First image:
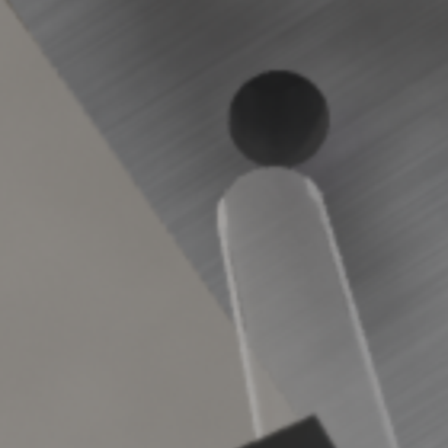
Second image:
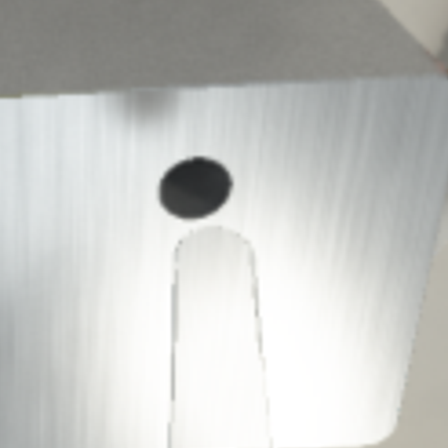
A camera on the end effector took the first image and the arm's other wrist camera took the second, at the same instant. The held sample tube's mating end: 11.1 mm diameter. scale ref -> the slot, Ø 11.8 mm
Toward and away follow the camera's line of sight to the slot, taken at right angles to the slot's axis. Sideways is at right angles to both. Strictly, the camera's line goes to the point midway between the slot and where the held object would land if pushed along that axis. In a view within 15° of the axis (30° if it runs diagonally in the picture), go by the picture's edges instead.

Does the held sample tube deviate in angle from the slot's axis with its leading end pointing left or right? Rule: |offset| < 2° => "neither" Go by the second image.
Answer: Right
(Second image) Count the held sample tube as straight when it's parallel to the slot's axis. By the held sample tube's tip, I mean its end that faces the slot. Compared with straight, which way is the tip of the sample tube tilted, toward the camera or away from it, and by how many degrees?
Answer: Away from the camera, 6°
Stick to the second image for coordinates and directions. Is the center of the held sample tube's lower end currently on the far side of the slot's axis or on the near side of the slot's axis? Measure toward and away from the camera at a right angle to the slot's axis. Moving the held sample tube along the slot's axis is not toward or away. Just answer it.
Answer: Near side
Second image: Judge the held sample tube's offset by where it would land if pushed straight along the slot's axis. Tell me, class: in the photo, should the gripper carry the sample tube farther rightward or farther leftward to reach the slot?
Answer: It should carry it farther rightward.
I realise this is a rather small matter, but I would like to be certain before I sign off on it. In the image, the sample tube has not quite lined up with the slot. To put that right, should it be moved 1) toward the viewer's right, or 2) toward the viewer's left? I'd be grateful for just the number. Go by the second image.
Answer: 1
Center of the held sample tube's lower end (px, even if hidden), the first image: (269, 210)
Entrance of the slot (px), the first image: (279, 119)
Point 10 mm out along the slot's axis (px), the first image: (281, 140)
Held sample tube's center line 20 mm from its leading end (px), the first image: (293, 308)
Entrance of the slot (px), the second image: (195, 189)
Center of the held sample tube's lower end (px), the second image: (213, 256)
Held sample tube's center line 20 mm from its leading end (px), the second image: (216, 346)
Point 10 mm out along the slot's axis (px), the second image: (209, 224)
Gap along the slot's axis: 23.2 mm
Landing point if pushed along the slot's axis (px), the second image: (178, 170)
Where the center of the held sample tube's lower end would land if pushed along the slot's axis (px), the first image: (266, 155)
